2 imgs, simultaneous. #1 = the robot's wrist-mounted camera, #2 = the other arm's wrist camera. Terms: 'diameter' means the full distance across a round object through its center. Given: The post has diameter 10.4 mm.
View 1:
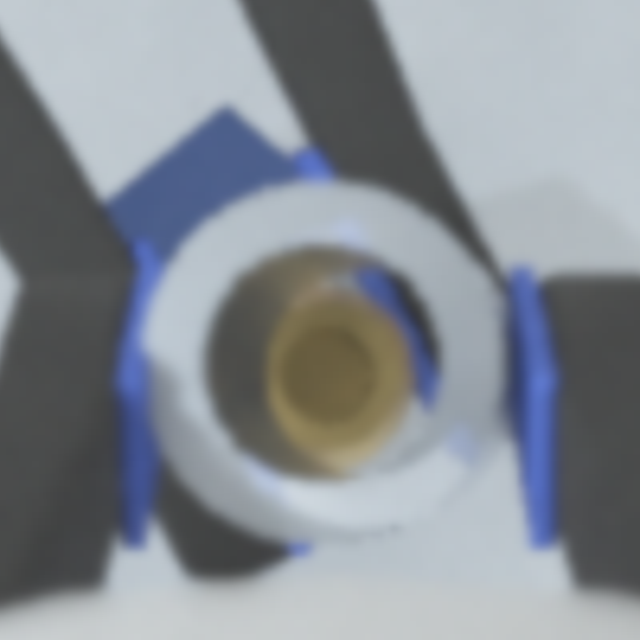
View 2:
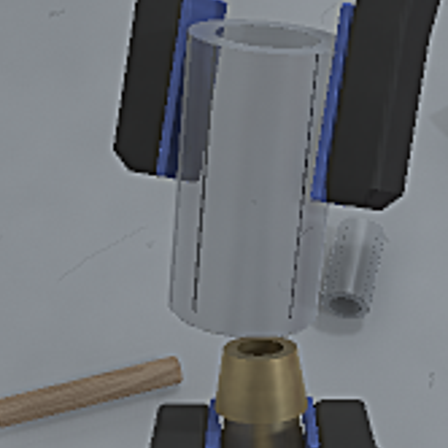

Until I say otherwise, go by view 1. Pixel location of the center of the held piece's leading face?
(368, 372)
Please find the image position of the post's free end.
(326, 375)
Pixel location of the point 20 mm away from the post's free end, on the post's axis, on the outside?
(344, 369)
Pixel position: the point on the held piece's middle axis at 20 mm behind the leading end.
(339, 366)
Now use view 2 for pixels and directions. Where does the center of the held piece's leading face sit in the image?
(242, 310)
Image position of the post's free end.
(260, 347)
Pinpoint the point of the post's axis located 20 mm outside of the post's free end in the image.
(255, 169)
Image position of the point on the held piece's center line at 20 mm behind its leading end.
(258, 133)
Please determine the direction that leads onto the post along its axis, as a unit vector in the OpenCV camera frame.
[0.02, 0.95, 0.32]
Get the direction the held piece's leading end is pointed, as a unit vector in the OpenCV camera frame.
[-0.09, 0.93, 0.37]
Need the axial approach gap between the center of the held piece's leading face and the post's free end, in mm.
4
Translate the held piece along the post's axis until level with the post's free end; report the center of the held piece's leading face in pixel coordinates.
(243, 345)
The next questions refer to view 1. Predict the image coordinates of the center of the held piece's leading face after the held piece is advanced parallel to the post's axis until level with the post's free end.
(364, 373)
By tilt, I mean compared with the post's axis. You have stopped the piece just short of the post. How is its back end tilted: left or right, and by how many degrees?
Left, 7°
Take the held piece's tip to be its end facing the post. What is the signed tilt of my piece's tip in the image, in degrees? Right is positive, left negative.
7°
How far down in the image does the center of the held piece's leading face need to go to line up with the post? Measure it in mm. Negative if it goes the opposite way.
0
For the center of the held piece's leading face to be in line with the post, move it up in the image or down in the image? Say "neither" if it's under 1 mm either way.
neither
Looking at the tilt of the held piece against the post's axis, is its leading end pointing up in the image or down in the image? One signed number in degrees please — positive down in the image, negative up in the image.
0
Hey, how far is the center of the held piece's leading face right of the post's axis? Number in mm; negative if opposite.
+2
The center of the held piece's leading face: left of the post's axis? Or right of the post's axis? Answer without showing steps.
right
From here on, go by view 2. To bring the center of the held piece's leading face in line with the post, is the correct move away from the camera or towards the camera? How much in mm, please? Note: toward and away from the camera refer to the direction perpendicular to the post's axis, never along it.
1 mm towards
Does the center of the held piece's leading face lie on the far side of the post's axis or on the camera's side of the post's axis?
far side
